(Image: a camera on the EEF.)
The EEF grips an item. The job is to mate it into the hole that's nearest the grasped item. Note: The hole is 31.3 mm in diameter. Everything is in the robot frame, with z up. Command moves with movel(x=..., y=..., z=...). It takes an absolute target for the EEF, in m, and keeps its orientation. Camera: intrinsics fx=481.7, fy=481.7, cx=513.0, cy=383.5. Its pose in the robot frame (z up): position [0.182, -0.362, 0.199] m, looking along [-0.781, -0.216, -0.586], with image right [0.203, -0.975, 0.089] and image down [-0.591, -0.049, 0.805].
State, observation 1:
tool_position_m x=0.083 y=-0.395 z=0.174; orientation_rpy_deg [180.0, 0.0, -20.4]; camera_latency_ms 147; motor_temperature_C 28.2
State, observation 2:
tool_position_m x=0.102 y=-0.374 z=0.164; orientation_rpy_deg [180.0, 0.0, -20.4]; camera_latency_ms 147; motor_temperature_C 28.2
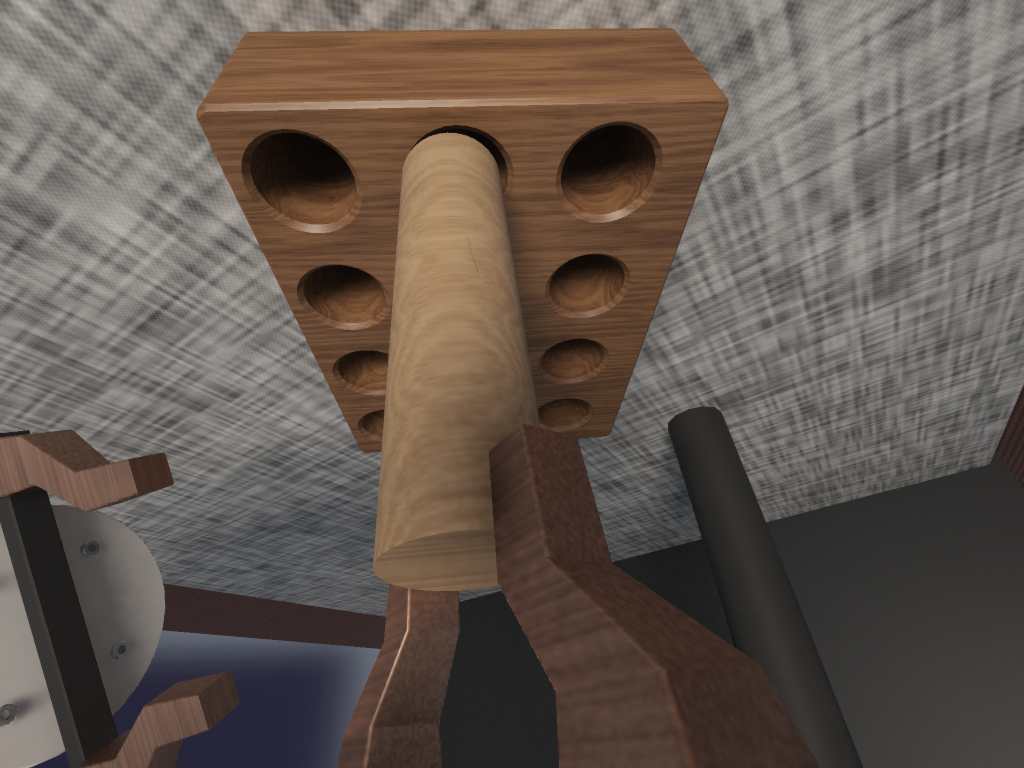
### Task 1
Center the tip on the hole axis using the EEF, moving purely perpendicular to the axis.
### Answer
movel(x=0.099, y=-0.377, z=0.164)

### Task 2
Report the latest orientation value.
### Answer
[180.0, 0.0, -20.4]
